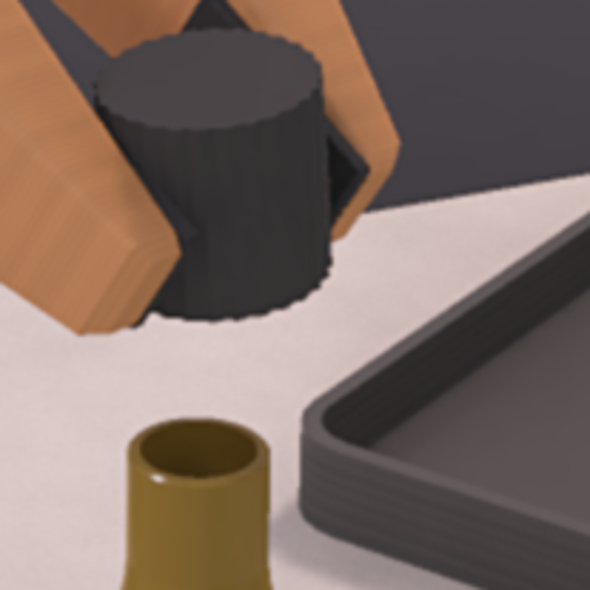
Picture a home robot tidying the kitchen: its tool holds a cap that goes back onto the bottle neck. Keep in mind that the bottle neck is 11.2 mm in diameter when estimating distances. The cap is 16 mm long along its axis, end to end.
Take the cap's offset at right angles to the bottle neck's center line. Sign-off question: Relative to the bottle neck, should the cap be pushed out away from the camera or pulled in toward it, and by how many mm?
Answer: In toward the camera, 3.4 mm
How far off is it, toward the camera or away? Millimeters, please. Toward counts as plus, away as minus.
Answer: -3.4 mm
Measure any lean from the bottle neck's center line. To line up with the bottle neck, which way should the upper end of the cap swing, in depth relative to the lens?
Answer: Away from the lens
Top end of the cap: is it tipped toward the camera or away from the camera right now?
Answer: toward
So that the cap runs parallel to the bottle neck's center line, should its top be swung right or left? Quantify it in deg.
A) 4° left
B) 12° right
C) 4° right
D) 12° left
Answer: C
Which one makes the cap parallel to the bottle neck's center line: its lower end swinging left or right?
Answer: left
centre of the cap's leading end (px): (220, 267)
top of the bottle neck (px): (198, 449)
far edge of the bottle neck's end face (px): (199, 415)
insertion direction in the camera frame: [0.01, 0.91, 0.41]
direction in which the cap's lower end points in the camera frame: [0.09, 0.88, 0.47]
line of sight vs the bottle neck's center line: 62°
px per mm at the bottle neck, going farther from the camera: 6.1
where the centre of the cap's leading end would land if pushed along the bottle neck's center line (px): (218, 429)
